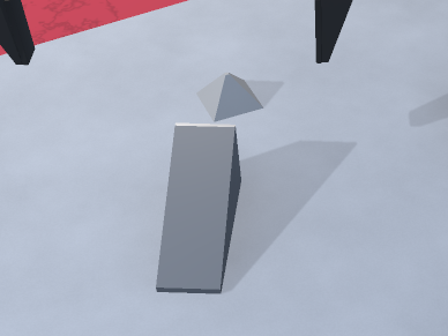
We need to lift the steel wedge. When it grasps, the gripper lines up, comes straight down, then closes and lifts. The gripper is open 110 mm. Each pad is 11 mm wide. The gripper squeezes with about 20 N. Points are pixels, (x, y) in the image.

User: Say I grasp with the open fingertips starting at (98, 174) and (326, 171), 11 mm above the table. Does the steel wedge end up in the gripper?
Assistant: Yes.
